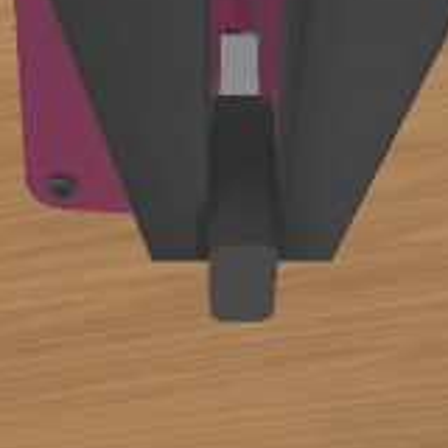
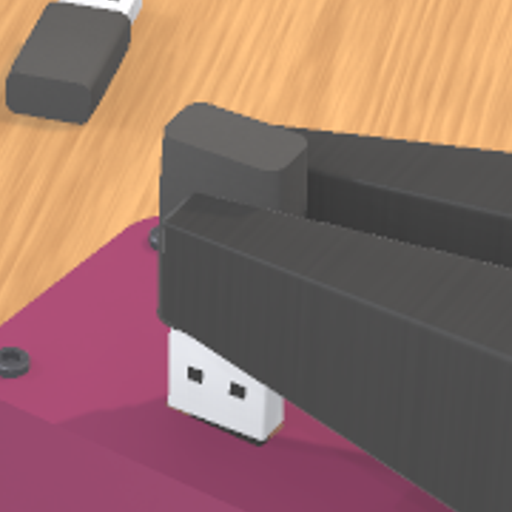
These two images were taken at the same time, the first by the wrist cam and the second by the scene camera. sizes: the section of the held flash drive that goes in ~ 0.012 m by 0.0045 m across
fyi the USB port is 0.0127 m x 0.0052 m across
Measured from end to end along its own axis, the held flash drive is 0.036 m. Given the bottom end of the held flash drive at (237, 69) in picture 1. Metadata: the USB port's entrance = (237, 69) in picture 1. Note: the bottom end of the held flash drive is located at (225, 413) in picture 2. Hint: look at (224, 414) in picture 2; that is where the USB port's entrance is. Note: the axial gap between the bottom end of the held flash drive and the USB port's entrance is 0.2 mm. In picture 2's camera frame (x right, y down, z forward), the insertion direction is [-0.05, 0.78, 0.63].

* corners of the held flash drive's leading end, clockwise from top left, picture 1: (221, 33), (256, 33), (253, 104), (219, 104)
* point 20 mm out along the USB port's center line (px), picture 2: (233, 263)
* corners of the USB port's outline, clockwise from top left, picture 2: (163, 404), (189, 382), (286, 424), (260, 447)
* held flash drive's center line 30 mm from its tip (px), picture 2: (233, 184)
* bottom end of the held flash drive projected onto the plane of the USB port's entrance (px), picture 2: (225, 415)
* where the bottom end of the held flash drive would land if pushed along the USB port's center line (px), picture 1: (237, 68)
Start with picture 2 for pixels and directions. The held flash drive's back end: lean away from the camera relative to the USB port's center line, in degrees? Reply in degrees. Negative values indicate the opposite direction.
-0.8
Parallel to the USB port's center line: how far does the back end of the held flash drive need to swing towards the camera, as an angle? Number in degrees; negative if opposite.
-0.8
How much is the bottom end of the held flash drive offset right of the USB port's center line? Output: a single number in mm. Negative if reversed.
0
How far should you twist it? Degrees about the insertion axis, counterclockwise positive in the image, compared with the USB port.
-4.0
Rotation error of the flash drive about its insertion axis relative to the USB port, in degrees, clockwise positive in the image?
-4.0
